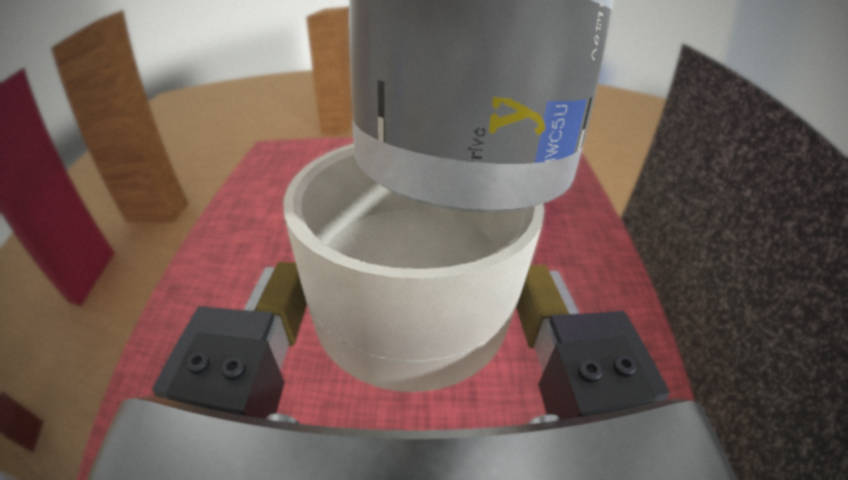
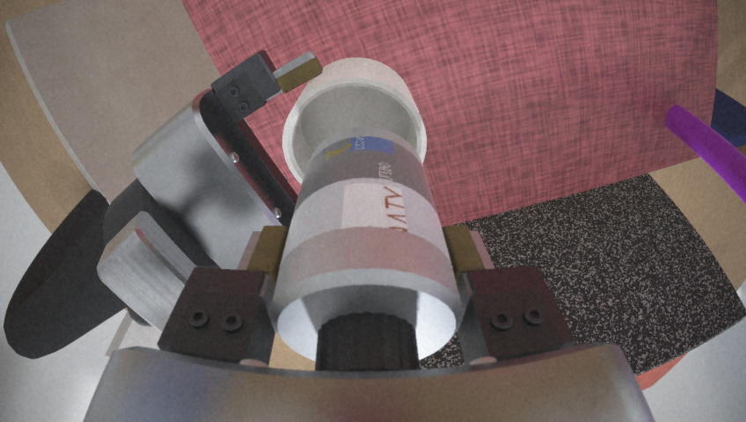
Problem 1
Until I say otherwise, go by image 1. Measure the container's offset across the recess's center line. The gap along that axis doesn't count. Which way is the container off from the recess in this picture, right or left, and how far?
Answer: Right, 10.0 mm

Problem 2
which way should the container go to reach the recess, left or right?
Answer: left

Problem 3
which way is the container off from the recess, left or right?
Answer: right
